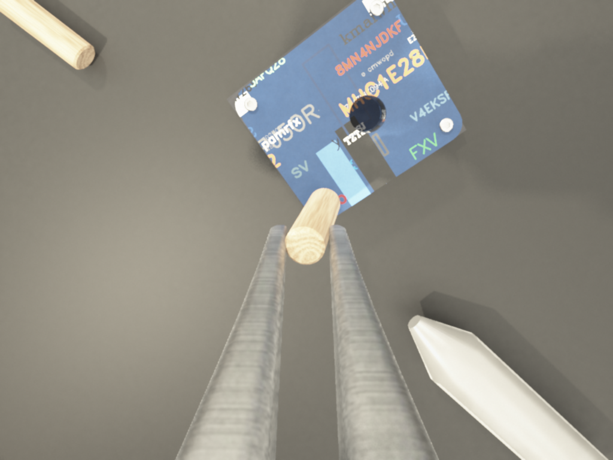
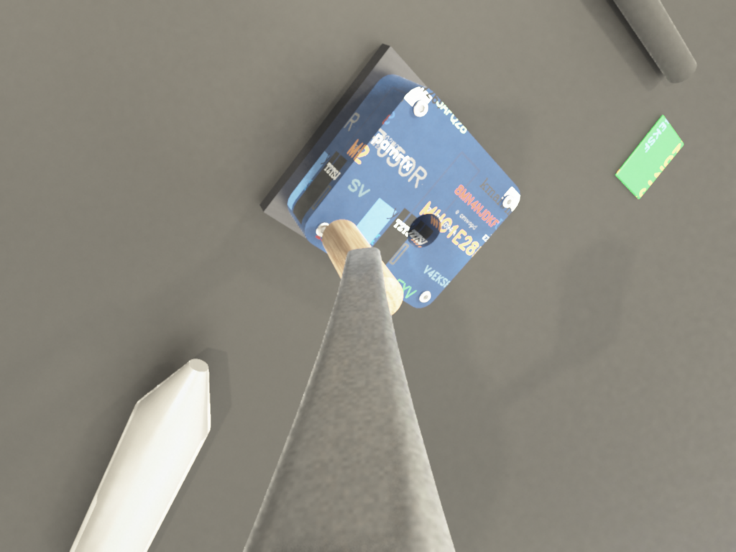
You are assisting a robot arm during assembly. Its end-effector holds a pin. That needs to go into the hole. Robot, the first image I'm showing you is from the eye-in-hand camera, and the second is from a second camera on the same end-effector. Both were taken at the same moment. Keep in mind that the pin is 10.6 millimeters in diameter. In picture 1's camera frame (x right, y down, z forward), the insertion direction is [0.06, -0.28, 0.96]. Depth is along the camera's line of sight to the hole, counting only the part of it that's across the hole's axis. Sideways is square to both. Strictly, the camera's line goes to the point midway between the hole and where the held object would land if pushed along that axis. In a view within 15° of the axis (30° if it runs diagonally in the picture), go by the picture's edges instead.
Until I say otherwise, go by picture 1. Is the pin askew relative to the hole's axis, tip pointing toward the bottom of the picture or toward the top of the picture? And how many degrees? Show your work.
Tip at (324, 202)
30 mm back along its center line: (309, 236)
If it were straight, that would be at (323, 226)
The difference has a component of 10.2 px toward the bottom of the picture
At about 3.56 px/mm, that's 10.2 / 3.56 = 2.9 mm
Its tail end leans asin(2.9 / 30) = 6° that way, so its tip points toward the top of the picture
Answer: Up, 6 degrees

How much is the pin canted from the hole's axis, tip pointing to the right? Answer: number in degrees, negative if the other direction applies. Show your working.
Tip at (324, 202)
30 mm back along its center line: (309, 236)
If it were straight, that would be at (323, 226)
The difference has a component of 14.3 px to the left
At about 3.71 px/mm, that's 14.3 / 3.71 = 3.9 mm
Its tail end leans asin(3.9 / 30) = 7° that way, so its tip points to the right
Answer: 7

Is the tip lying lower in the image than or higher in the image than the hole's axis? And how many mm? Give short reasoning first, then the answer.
Tip at (324, 202), hole at (367, 114)
Gap along the axis ≈ 6.3 mm
Pushed straight in, it lands at (325, 199)
Its miss has a component of 84.9 px toward the bottom of the picture
Scale that way ≈ 2.94 px/mm
Offset = 84.9 / 2.94 = 28.9 mm
Answer: Lower, 28.9 mm
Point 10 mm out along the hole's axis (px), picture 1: (370, 114)
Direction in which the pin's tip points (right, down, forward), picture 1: [0.18, -0.37, 0.91]
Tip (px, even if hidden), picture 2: (340, 236)
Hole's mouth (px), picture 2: (424, 230)
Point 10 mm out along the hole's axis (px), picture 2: (440, 245)
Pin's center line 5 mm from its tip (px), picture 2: (344, 243)
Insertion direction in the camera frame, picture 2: [-0.40, -0.51, 0.76]
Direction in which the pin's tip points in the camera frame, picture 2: [-0.28, -0.44, 0.85]
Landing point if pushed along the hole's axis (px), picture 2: (332, 227)
